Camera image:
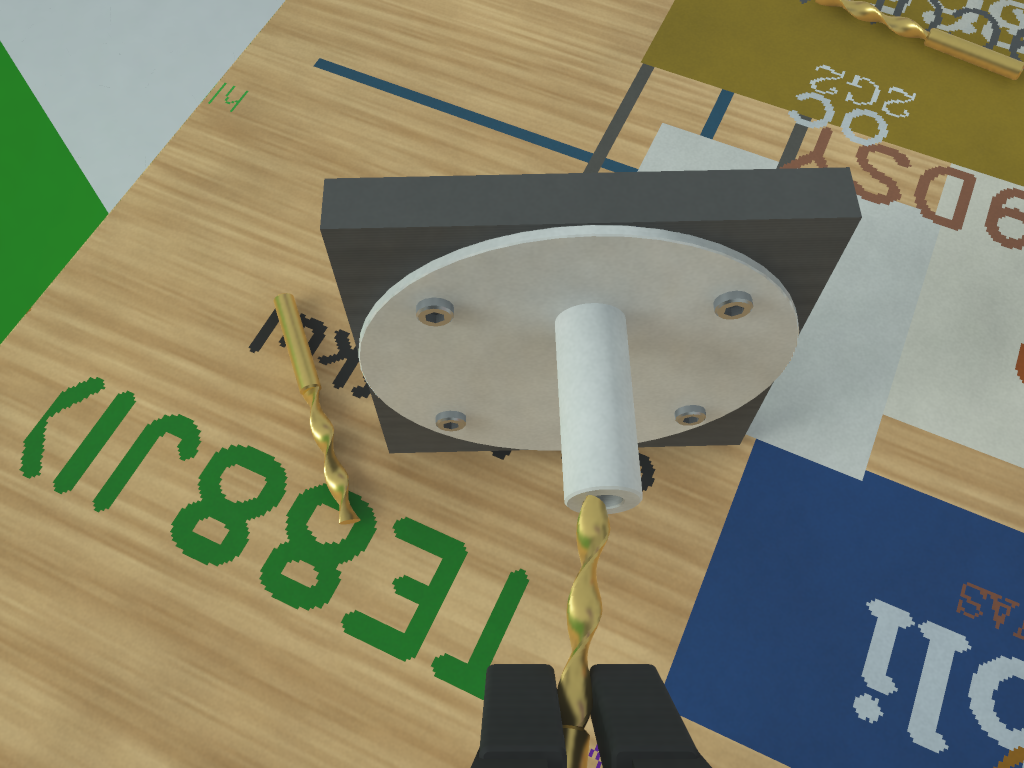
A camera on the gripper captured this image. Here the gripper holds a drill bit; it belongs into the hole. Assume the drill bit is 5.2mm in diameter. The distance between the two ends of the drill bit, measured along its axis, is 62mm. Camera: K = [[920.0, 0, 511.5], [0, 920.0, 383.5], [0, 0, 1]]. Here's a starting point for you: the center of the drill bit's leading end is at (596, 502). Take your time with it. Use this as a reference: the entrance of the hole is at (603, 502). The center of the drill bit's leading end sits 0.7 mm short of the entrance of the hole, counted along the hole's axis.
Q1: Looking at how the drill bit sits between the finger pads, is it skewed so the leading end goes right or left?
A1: Right
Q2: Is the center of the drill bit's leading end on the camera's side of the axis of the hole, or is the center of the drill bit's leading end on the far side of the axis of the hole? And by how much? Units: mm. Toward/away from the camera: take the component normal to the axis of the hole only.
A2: Camera's side, 1.9 mm
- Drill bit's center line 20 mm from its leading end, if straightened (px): (605, 633)
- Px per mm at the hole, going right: 6.4
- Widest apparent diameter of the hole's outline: 39 px
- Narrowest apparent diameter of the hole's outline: 13 px
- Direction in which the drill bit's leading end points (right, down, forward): [0.15, -0.81, 0.56]
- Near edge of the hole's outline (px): (603, 495)
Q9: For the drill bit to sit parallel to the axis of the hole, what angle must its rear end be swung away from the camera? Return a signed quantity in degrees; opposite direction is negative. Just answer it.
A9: 8
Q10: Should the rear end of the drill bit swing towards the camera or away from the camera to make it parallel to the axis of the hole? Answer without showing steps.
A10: Away
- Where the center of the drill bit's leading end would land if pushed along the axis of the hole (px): (595, 498)
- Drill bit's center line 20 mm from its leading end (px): (582, 626)
